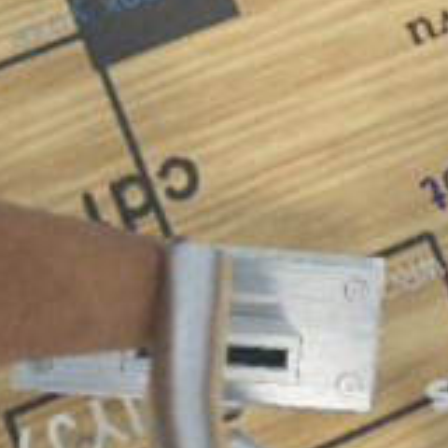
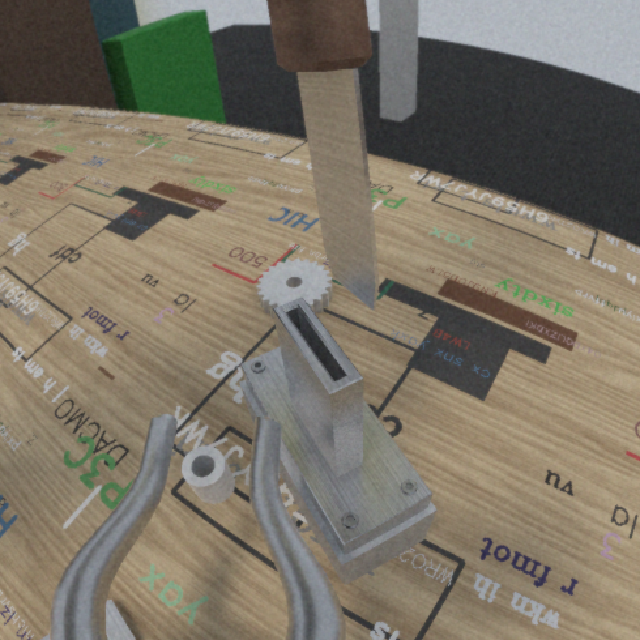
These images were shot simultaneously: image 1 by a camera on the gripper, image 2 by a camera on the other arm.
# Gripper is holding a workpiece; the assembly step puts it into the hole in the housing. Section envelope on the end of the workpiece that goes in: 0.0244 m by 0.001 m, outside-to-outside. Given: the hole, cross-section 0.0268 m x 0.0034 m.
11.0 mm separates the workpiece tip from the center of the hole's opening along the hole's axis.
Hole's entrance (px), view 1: (212, 354)
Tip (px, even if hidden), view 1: (219, 294)
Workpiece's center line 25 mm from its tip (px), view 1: (185, 291)
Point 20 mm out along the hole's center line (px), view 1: (211, 364)
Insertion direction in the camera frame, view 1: [-0.11, 0.15, 0.98]
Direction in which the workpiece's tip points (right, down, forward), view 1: [0.11, 0.20, 0.97]
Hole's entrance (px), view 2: (314, 340)
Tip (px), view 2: (352, 292)
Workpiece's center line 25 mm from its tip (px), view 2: (340, 195)
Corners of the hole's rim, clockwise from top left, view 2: (285, 310), (297, 305), (347, 373), (334, 379)
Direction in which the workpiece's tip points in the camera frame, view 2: [0.13, 0.78, 0.61]
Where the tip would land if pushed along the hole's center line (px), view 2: (353, 323)
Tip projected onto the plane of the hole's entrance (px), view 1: (219, 291)
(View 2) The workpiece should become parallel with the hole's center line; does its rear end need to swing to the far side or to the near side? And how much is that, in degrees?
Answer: 12 degrees to the near side
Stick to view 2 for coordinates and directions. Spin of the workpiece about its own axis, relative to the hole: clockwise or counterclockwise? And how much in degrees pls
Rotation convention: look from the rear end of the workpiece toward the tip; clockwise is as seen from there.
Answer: 0 degrees
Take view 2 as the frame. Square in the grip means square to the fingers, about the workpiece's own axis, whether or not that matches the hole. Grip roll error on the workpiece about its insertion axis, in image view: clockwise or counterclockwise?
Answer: clockwise
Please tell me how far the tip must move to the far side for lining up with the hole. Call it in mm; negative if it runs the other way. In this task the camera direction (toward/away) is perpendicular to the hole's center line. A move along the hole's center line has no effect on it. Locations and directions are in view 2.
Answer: -5
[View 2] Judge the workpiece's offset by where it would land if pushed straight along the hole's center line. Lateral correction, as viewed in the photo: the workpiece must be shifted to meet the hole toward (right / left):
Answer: Left
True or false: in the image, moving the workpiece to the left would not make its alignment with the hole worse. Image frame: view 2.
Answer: True
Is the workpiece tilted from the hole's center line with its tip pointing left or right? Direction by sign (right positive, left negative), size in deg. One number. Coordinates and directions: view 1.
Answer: +12
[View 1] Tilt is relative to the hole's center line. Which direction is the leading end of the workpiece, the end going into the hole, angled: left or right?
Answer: right
